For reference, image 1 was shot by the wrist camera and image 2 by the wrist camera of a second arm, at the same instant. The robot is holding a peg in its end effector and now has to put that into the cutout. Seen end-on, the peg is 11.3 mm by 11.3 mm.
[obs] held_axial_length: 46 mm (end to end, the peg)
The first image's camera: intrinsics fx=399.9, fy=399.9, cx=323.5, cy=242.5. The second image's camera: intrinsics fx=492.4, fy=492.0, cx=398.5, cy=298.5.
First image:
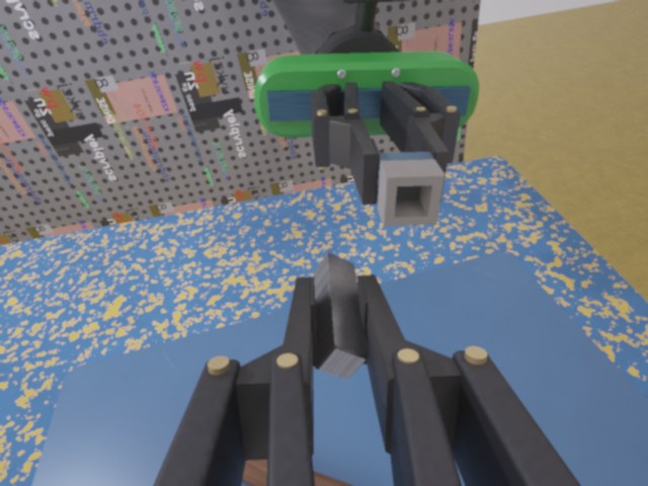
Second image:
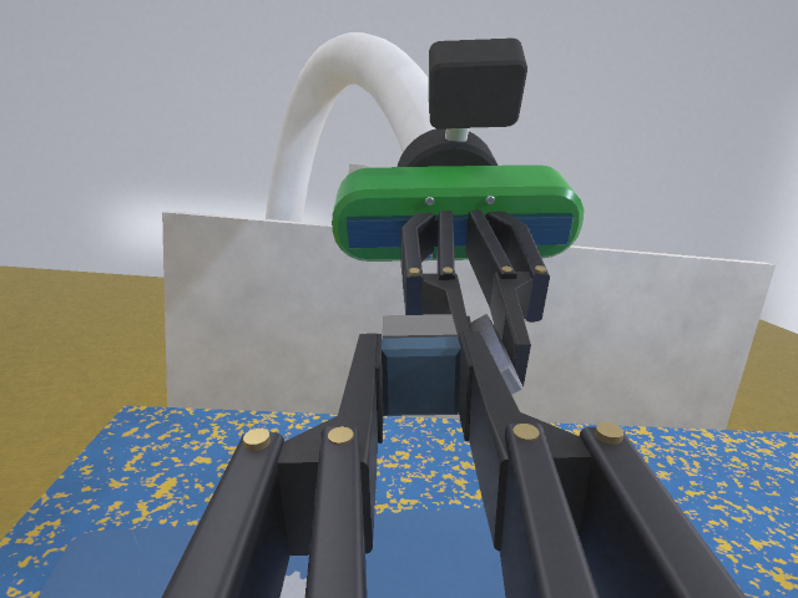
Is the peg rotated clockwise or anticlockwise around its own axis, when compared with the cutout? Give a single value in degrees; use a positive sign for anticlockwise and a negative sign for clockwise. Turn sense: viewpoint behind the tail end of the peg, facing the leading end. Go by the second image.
-30.2

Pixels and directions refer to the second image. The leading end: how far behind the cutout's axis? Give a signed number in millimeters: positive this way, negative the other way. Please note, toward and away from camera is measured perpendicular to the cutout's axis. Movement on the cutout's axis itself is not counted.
28.4

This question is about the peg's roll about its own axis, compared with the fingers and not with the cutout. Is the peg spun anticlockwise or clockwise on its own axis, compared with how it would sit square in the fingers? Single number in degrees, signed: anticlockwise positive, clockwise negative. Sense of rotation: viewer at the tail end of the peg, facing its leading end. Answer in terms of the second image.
-30.2

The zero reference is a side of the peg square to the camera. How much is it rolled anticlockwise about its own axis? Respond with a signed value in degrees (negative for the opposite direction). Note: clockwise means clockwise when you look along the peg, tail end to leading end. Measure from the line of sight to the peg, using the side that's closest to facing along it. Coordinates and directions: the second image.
-8.8

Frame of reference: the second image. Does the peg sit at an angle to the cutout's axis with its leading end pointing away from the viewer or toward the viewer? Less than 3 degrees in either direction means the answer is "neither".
neither
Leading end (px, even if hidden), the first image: (333, 267)
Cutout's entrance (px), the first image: (412, 201)
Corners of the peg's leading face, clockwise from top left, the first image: (328, 253), (351, 263), (338, 281), (315, 271)
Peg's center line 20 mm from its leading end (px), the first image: (336, 303)
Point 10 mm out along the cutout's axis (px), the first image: (419, 215)
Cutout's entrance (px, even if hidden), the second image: (417, 344)
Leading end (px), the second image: (502, 385)
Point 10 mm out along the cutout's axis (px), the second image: (416, 331)
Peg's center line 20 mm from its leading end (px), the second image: (491, 357)
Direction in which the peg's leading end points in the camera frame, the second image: [0.01, 0.37, -0.93]
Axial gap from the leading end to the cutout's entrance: 10.1 mm
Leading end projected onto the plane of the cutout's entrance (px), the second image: (508, 401)
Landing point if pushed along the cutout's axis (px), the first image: (332, 252)
